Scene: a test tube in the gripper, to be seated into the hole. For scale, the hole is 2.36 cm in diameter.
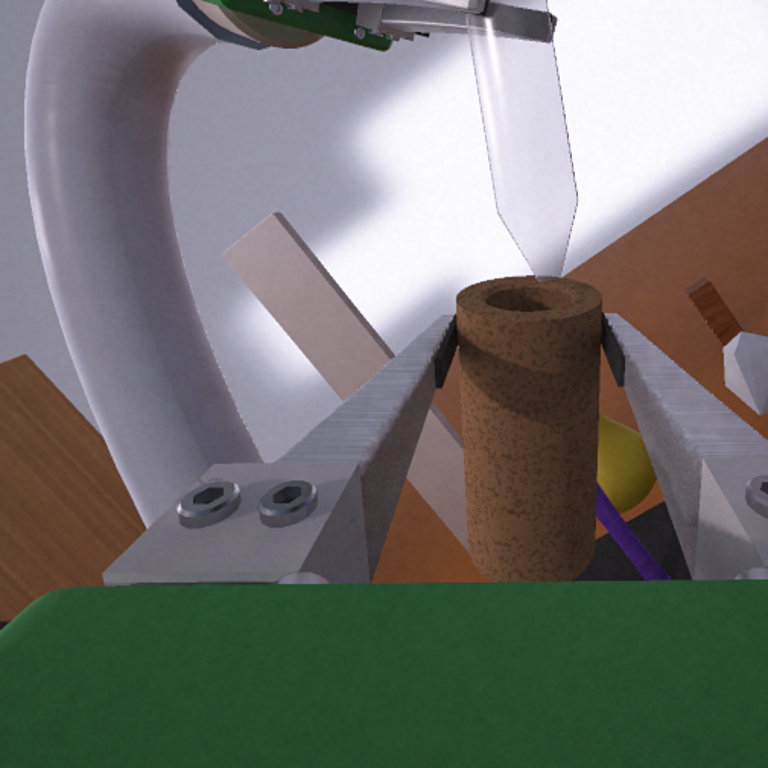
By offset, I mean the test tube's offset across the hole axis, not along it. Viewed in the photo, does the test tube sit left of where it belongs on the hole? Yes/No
No

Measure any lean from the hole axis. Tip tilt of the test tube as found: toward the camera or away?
As found, the tip is tilted 14° toward the camera.

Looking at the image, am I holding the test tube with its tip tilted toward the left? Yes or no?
No

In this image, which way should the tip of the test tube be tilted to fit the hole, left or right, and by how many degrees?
Left, 9 degrees
